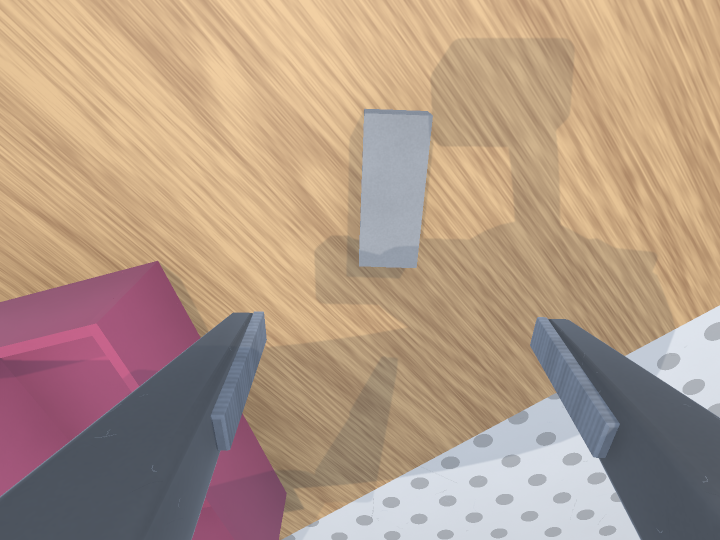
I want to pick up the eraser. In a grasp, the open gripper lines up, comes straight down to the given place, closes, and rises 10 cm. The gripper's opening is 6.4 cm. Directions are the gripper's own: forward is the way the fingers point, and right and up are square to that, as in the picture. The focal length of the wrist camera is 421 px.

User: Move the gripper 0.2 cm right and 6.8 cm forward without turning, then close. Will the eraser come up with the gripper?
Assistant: Yes

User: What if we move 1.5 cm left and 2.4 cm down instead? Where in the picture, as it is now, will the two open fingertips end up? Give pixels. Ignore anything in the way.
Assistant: [215, 398] and [455, 402]
